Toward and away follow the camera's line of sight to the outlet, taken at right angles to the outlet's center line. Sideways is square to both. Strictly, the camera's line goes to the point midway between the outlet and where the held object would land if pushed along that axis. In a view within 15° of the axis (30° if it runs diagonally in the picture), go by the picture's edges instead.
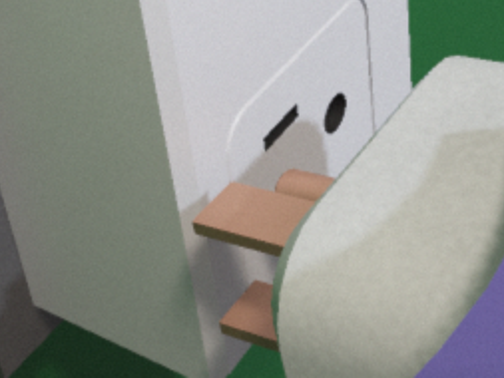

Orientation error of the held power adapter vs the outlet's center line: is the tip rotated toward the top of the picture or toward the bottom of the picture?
down
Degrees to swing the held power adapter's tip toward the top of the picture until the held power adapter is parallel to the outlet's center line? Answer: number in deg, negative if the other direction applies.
+5
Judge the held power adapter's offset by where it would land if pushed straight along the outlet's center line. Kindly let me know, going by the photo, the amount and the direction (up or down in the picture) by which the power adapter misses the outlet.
Down, 10.3 mm
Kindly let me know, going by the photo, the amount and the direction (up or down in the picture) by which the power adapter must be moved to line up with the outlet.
Up, 10.3 mm
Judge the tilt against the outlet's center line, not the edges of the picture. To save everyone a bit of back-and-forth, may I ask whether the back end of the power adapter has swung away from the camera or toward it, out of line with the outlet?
Toward
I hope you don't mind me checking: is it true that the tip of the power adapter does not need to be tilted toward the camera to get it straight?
No
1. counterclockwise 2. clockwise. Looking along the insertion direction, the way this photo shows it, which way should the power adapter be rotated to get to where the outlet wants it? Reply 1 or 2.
1
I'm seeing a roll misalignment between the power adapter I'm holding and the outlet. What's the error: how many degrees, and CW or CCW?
2° CW
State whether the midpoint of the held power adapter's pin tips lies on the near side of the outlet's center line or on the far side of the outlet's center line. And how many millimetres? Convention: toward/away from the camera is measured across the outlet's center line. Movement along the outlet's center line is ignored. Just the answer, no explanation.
13.7 mm to the near side
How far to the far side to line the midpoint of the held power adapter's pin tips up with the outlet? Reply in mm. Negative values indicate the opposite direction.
+13.7
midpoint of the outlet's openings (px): [309, 142]
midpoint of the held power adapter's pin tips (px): [253, 224]
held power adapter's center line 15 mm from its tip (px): [376, 256]
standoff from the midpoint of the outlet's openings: 3.9 mm
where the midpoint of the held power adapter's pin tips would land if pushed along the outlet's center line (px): [222, 212]
